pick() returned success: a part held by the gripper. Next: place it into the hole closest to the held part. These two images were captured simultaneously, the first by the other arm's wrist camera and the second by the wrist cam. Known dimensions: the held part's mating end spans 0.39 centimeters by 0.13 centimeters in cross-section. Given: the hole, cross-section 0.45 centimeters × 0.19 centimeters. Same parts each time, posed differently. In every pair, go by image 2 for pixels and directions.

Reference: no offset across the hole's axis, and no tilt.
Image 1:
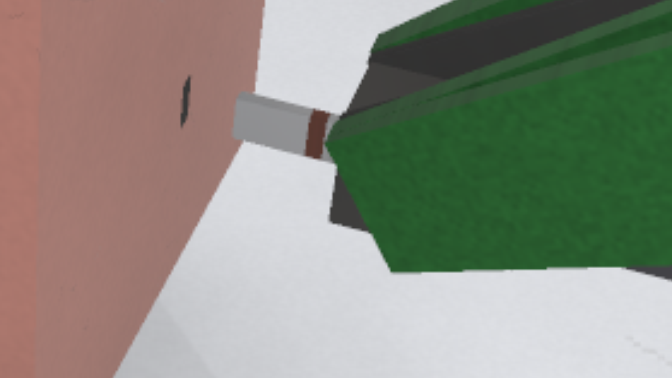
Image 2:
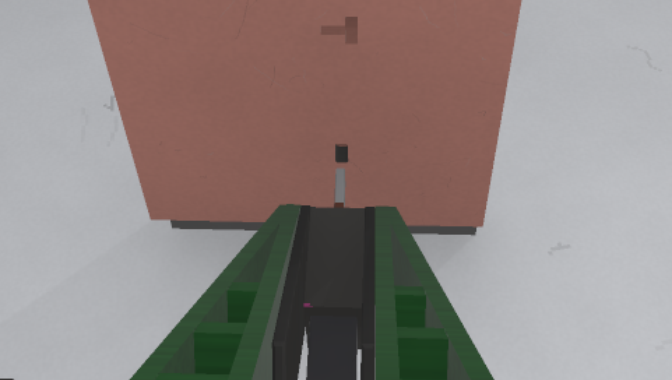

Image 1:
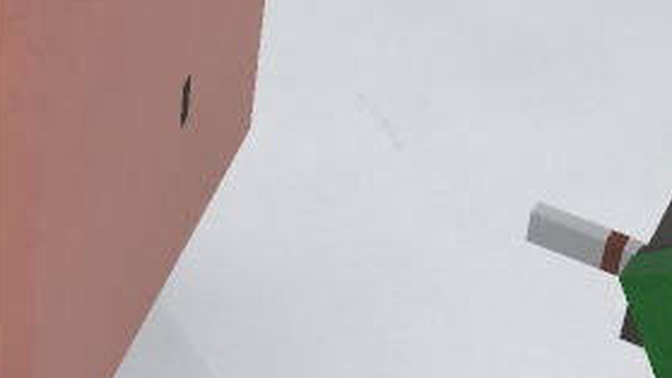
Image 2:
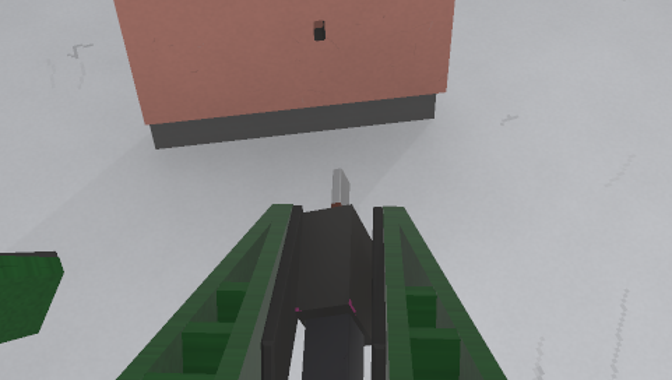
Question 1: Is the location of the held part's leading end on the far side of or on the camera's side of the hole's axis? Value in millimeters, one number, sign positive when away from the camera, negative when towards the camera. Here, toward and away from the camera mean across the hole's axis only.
3
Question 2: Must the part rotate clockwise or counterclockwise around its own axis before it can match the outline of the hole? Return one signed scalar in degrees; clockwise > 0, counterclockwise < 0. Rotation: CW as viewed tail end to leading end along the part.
18
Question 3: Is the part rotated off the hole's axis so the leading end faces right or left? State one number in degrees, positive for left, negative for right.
-10
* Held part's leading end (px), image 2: (341,176)
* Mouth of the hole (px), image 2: (319,30)

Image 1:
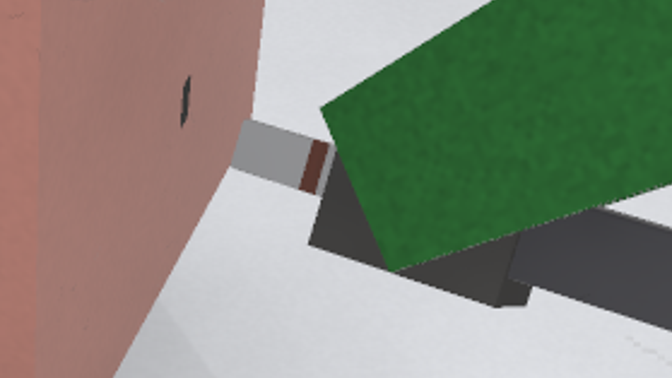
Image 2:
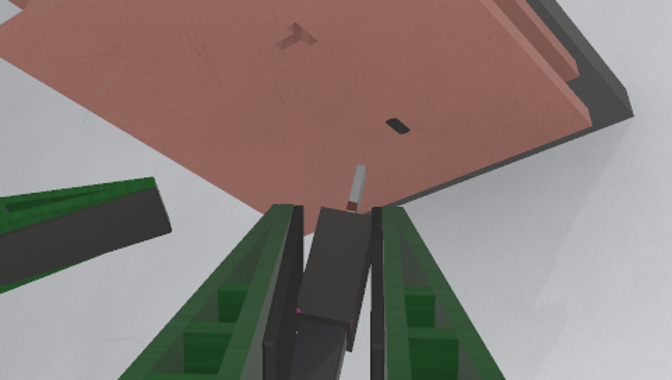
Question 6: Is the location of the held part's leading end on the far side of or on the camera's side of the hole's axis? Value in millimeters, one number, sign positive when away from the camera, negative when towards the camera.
1
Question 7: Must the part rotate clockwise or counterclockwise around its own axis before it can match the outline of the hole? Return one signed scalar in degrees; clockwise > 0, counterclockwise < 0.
-35
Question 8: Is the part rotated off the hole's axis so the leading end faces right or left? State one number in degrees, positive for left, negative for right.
-15
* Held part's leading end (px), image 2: (361,171)
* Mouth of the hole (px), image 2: (397,126)
